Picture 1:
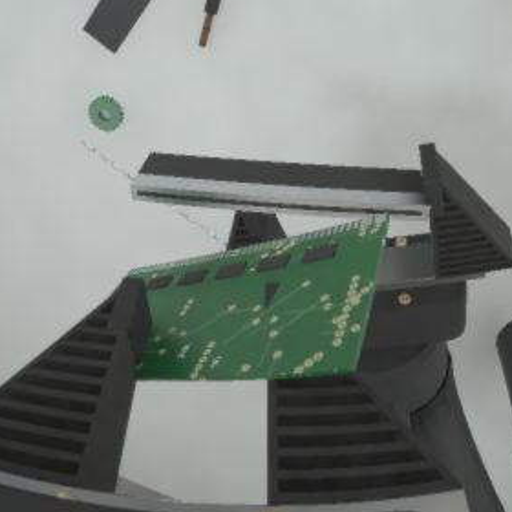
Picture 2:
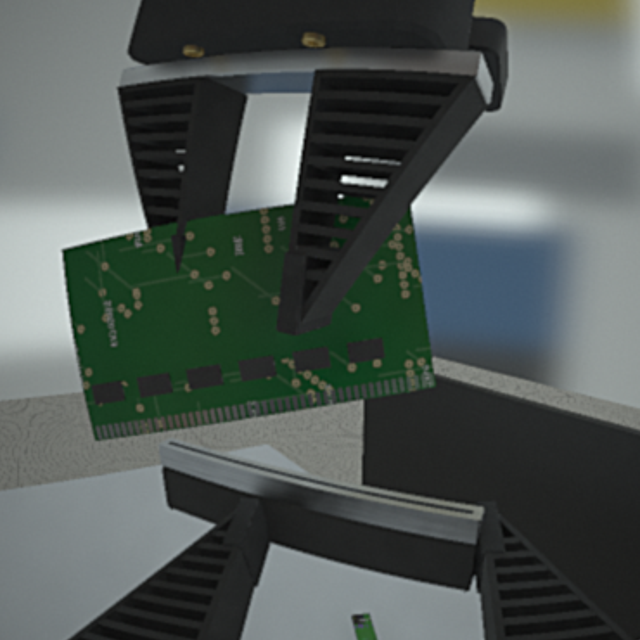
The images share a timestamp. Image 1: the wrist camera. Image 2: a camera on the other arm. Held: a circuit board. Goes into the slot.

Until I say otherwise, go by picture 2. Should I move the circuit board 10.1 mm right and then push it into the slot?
Not yet. Swing the circuit board's tail end 10° right and 7° to the near side, pivoting on its leading end. Turn it 28° clockwise, as seen from its tail end. Then make that move, and slide it straight in.
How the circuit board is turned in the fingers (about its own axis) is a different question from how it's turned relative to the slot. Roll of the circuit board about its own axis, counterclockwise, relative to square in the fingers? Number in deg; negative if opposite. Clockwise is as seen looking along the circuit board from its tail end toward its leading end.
28
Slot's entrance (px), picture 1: [276, 205]
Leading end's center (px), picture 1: [241, 249]
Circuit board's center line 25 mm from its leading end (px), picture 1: [208, 304]
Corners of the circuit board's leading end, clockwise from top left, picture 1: [136, 267], [380, 214], [382, 218], [138, 271]
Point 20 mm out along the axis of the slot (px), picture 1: [269, 244]
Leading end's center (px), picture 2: [257, 416]
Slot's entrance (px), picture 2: [298, 477]
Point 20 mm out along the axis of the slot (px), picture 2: [296, 408]
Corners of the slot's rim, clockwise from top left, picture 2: [171, 444], [176, 442], [465, 509], [464, 513]
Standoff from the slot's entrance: 17.7 mm
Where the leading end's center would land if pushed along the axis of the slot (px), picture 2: [261, 477]
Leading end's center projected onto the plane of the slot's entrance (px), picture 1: [249, 215]
